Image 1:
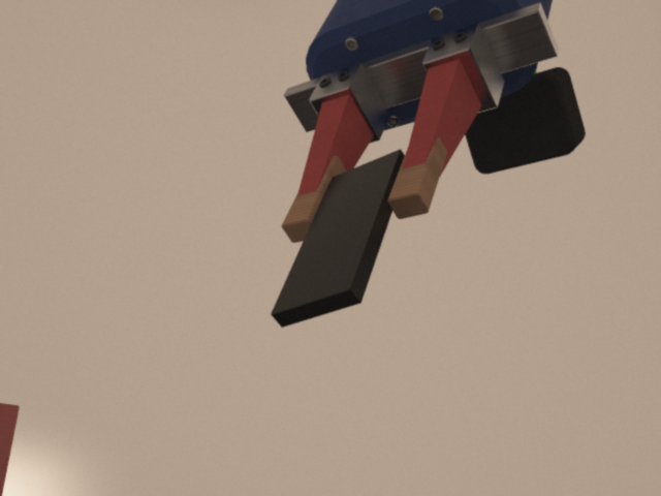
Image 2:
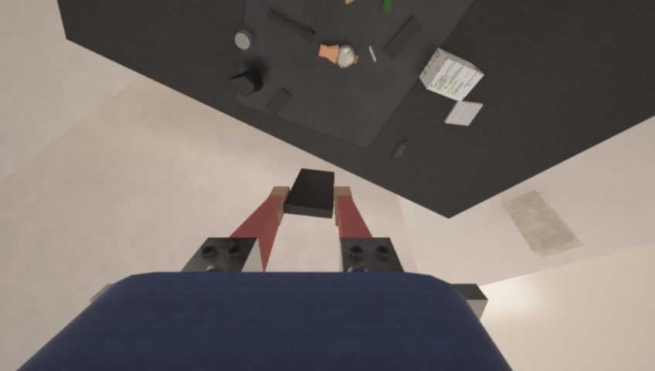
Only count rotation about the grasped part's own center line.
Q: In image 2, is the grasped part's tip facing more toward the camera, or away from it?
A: Away
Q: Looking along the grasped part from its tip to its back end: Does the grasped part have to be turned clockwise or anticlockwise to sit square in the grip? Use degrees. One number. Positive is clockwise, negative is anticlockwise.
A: 6.2
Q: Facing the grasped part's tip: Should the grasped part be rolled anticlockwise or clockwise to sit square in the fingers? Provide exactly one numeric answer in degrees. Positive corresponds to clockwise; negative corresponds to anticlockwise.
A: 6.2
